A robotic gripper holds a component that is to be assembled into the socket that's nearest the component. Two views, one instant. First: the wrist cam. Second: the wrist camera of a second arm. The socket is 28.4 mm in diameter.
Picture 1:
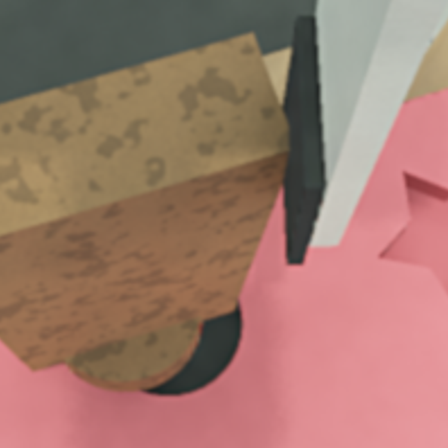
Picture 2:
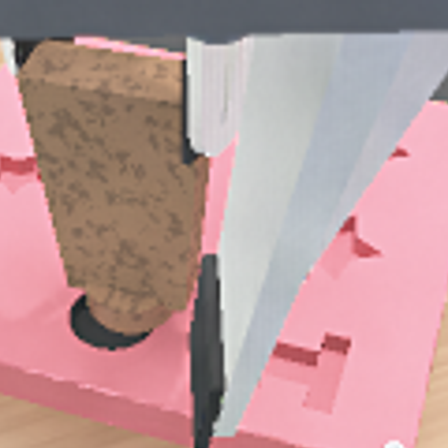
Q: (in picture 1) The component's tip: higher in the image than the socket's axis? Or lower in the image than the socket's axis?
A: Lower

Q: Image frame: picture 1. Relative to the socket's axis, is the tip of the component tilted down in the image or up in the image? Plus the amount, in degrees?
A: Down, 3°

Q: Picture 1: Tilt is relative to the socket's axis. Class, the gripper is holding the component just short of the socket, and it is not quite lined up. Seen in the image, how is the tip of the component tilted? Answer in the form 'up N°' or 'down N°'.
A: down 3°
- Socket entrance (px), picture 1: (169, 323)
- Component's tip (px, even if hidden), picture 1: (125, 318)
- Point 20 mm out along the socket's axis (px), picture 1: (164, 299)
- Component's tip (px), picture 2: (133, 301)
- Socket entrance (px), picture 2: (112, 316)
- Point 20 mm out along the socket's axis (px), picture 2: (111, 271)
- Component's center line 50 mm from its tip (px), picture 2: (124, 172)
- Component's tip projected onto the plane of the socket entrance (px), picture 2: (133, 324)
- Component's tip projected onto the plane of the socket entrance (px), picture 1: (130, 330)

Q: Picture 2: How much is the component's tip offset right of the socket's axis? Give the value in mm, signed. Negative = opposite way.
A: 6.7

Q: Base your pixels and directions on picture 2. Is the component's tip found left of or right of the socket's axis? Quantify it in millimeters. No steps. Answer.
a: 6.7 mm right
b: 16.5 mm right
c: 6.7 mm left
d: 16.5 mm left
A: a
